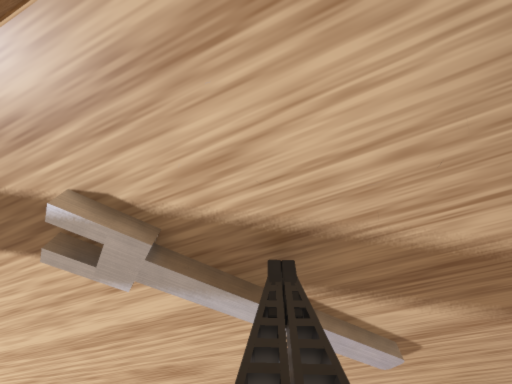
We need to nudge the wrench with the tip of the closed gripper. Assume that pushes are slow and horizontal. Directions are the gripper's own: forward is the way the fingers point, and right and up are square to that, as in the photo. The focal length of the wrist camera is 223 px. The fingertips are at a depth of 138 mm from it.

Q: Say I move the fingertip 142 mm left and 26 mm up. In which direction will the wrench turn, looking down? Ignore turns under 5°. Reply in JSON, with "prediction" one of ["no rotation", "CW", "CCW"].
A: {"prediction": "CCW"}

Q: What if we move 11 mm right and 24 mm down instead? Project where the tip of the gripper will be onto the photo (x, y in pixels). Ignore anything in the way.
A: (296, 289)
